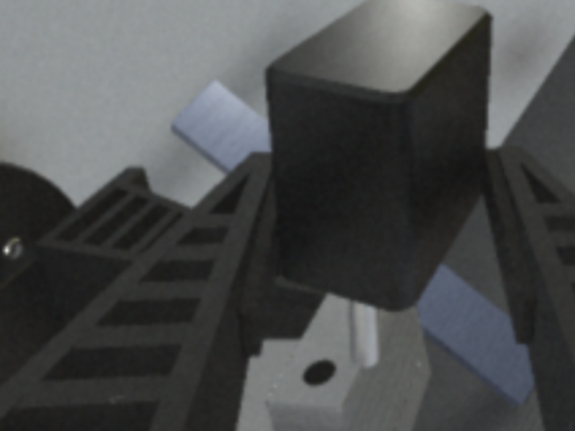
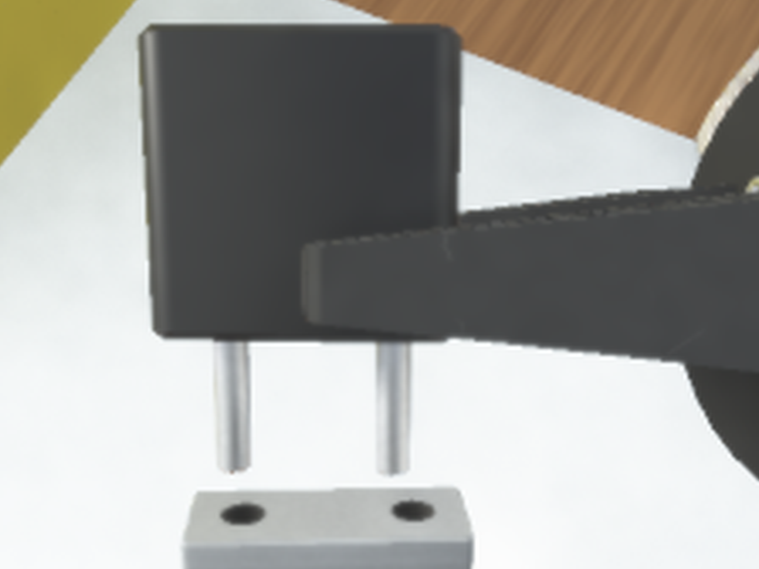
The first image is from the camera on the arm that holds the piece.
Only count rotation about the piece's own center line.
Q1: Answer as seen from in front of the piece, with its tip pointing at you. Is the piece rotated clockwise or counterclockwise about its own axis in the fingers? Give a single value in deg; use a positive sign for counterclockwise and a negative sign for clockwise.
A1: 26
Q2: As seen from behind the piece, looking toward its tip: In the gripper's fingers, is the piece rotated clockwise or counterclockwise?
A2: Clockwise
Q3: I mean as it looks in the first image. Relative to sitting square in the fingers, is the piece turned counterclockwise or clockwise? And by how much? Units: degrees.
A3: 26 degrees clockwise
